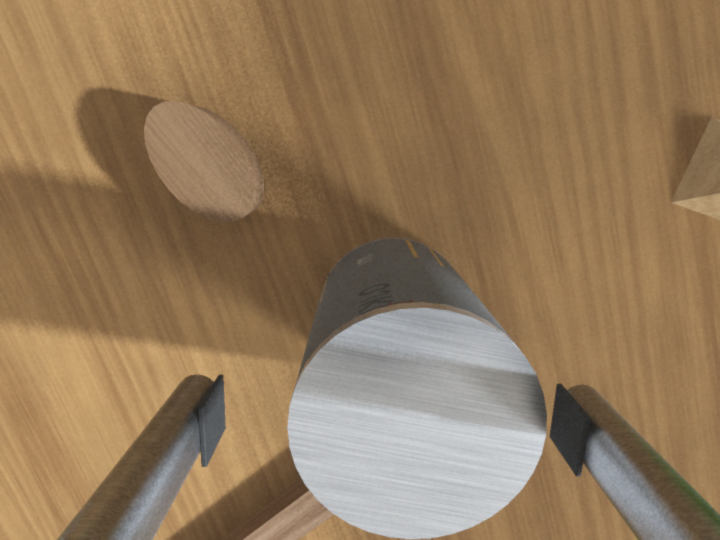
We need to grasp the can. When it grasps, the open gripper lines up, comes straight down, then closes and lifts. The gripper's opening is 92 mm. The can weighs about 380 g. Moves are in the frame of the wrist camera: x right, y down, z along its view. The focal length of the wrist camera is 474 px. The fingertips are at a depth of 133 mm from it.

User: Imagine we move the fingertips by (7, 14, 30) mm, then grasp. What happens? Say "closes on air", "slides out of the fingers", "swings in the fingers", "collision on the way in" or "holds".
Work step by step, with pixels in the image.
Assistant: Open fingertips: (270, 417) and (537, 424)
Their height above the table: 85 mm
Way in: clear.
The fingers overlap it by 25 mm from their tips.
Width at the pads: 72 mm
Once gripped, the pads press on it about 5° from head-on.
Weight: about 380 g
Center of mass: (401, 352), 12 mm horizontally from the middle of where it's gripped
The pads can hold that.
Answer: holds

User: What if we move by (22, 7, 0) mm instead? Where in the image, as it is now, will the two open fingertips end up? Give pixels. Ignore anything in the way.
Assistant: (303, 427) and (630, 435)
